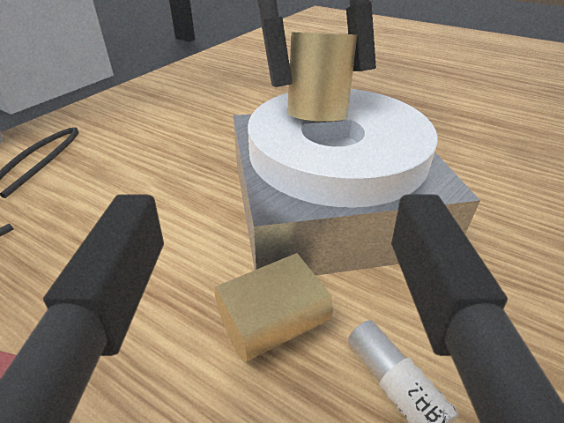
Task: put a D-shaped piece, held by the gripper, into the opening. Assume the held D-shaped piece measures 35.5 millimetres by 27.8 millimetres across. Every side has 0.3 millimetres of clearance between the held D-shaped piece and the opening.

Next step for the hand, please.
Tilt the D-shaped piece's top 14° towards the camera, pivoting on its bottom. Move the D-shaped piece 10 mm right and 12 mm towards the camera. Then push it straight in.
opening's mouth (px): [333, 130]
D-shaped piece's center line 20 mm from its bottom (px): [320, 78]
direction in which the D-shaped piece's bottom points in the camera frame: [-0.04, 0.89, 0.45]
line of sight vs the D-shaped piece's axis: 78°
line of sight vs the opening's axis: 62°
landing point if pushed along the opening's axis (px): [316, 119]
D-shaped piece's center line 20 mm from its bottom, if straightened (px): [319, 80]
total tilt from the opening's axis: 14°
